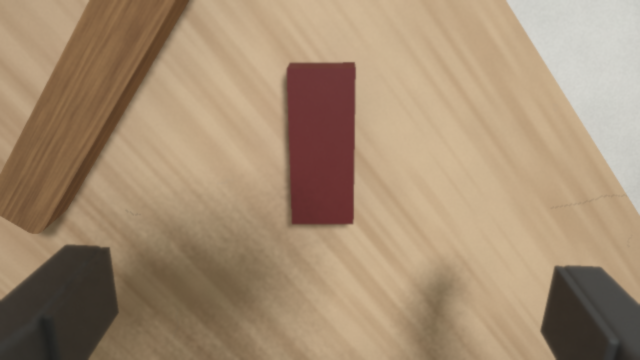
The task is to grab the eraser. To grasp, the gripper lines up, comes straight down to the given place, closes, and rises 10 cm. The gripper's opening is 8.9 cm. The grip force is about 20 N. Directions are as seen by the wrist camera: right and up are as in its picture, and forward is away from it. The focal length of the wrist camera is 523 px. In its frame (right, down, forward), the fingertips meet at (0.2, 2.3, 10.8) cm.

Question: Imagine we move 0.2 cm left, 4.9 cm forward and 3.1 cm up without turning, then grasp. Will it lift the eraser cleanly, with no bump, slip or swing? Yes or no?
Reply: No
